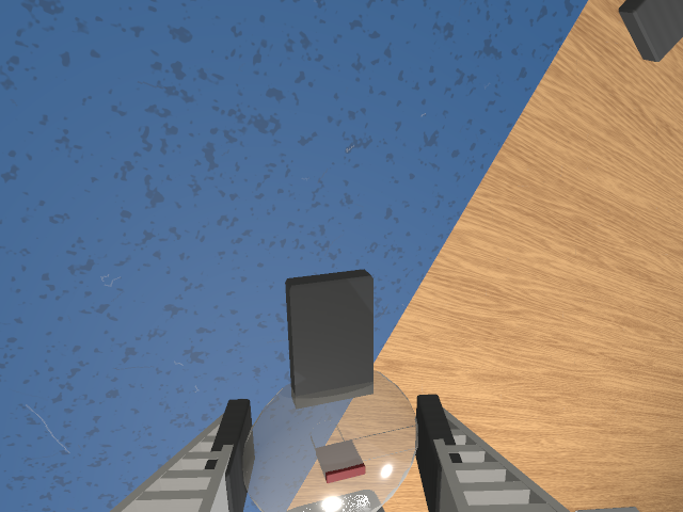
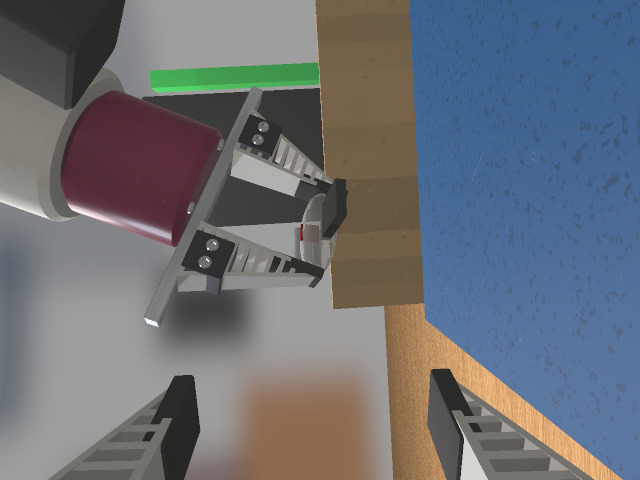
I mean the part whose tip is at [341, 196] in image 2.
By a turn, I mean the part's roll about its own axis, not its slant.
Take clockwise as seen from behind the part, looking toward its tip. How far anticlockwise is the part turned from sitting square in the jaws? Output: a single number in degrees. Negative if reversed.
-17
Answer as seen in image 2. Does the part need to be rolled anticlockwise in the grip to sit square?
No
